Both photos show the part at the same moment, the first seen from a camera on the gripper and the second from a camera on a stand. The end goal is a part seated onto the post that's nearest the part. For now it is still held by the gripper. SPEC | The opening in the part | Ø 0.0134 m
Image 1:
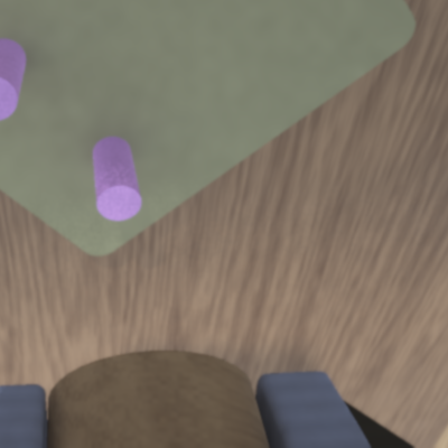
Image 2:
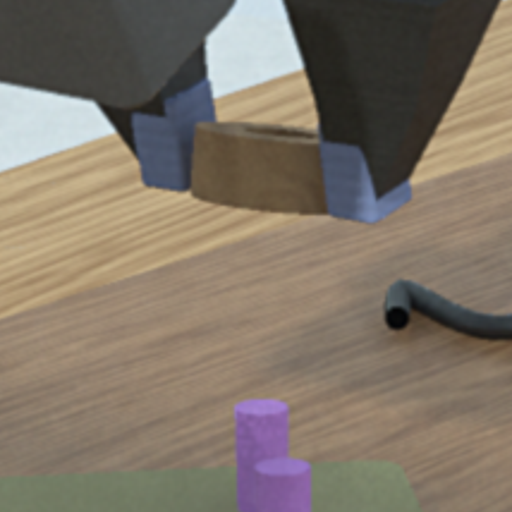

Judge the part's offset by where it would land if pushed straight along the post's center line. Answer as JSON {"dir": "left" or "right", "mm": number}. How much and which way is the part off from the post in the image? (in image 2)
{"dir": "right", "mm": 3.5}
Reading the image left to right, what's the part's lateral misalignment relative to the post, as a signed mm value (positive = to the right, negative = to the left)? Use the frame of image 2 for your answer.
+3.5 mm
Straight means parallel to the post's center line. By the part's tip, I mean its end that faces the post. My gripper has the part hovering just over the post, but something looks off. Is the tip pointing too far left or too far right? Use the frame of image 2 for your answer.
Too far left.
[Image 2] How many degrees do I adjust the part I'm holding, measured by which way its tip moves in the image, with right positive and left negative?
6°
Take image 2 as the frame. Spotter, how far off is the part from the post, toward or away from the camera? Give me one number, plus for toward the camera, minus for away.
-6.7 mm
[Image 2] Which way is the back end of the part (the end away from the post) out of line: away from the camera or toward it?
Away from the camera
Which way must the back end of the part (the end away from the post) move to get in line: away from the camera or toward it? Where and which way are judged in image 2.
Toward it
